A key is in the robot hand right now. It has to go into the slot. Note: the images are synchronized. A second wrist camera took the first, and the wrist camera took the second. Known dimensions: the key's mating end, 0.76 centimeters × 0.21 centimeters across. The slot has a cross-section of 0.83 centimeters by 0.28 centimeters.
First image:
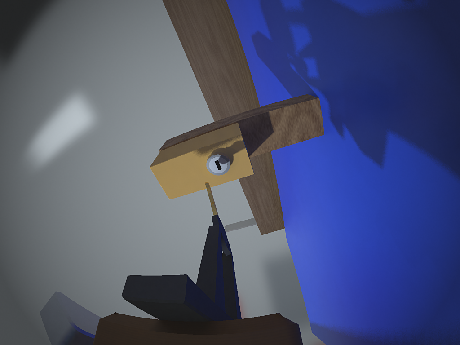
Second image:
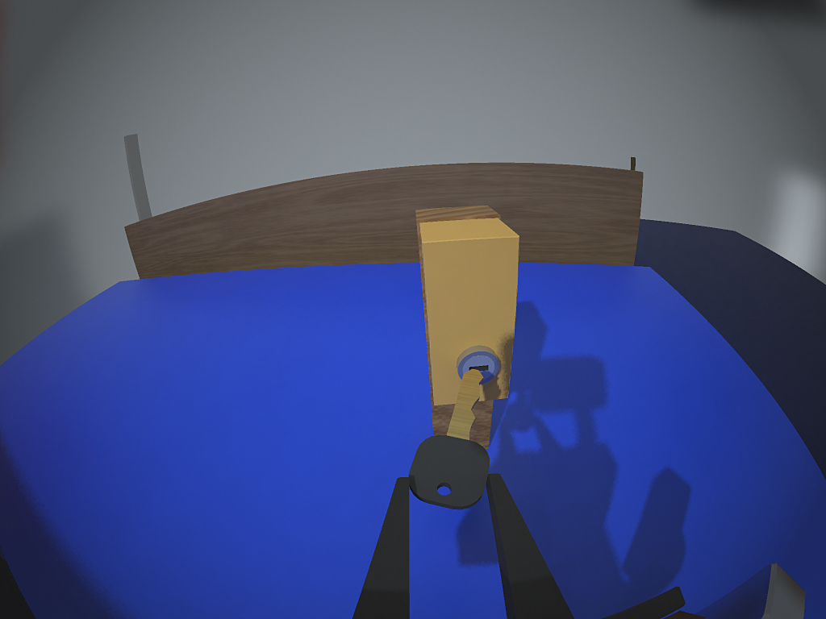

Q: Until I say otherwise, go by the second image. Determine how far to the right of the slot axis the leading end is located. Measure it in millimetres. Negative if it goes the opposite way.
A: -1.6
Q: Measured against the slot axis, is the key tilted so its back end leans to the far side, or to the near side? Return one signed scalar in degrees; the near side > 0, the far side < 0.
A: -4
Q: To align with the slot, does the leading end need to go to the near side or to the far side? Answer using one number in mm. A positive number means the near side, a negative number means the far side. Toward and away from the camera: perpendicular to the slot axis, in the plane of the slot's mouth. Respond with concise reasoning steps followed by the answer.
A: The second image: leading end at (475, 371), slot at (478, 368)
The first image: leading end at (207, 183), slot at (218, 165)
Let g be the gap along the axis, d the offset away from the second image's camera, and s the offset to the right in the second image
s ≈ -1.6 mm
In the second image it looks 0.6 mm out along the axis: 0.63 g + 0.77 d + 0.01 s = 0.6
In the first image it looks 12.7 mm out along the axis: 0.47 g - 0.51 d - 0.72 s = 12.7
Solving: g = 13.5 mm, d = -10.2 mm
So: -10.2
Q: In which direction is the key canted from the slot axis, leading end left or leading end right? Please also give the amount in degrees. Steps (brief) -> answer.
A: Leading end at (475, 371)
50 mm back along its center line: (441, 498)
If it were straight, that would be at (503, 488)
The difference has a component of 64.7 px left
At about 3.78 px/mm, that's 64.7 / 3.78 = 17.1 mm
Its back end leans asin(17.1 / 50) = 20° that way, so its leading end points right
So: right, 20°
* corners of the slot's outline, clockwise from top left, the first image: (214, 161), (218, 159), (221, 169), (218, 170)
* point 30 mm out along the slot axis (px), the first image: (217, 188)
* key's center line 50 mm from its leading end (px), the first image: (226, 249)
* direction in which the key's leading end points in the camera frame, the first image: [-0.28, -0.69, 0.67]
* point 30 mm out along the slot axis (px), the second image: (492, 420)
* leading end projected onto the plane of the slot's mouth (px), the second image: (469, 350)
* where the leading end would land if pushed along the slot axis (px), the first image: (208, 173)
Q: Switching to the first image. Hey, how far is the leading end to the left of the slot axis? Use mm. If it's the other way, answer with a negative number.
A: 6.9
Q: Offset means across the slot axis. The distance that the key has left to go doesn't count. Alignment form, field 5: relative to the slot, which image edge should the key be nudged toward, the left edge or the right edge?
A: Right edge
